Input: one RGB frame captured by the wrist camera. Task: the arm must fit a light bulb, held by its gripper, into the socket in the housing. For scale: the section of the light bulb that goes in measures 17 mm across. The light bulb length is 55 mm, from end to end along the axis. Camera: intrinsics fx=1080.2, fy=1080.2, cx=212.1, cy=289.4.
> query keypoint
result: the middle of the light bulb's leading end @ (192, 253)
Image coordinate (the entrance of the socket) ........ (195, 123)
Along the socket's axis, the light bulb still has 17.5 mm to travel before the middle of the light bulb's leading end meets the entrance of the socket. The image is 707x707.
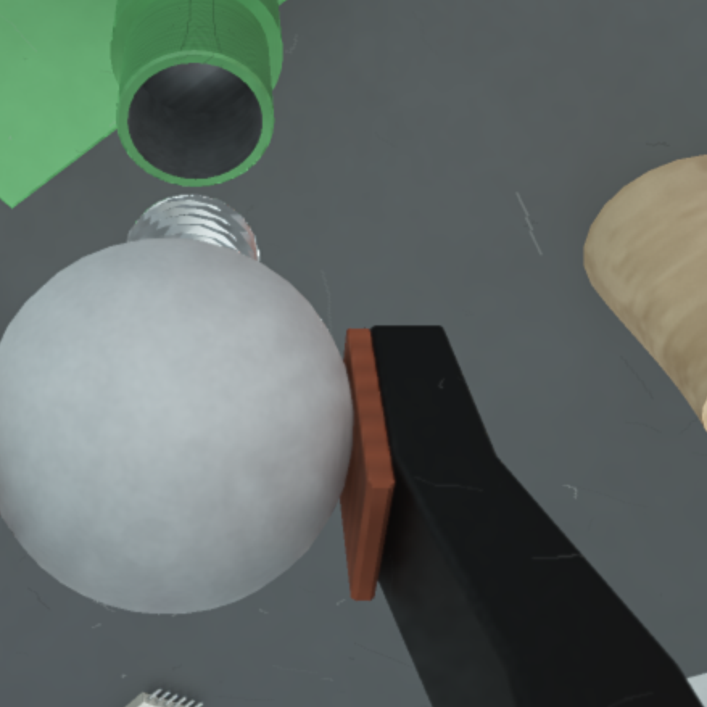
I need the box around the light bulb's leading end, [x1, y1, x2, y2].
[131, 196, 254, 307]
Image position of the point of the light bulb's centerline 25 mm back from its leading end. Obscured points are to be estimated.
(177, 354)
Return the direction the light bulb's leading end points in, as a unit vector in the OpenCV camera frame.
[0.04, -0.45, 0.89]
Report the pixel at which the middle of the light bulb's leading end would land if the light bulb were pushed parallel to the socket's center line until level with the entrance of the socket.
(194, 173)
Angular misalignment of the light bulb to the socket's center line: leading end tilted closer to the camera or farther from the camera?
Farther
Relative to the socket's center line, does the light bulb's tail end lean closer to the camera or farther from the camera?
Closer
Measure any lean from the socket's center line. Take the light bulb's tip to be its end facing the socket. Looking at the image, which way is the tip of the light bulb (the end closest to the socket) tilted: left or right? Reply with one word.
right
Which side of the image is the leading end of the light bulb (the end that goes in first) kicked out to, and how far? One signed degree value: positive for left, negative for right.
-3°
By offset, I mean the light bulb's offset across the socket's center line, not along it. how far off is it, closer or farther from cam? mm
farther, 8.0 mm
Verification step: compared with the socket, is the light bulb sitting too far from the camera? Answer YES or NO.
YES
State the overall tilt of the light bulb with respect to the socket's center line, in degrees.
14
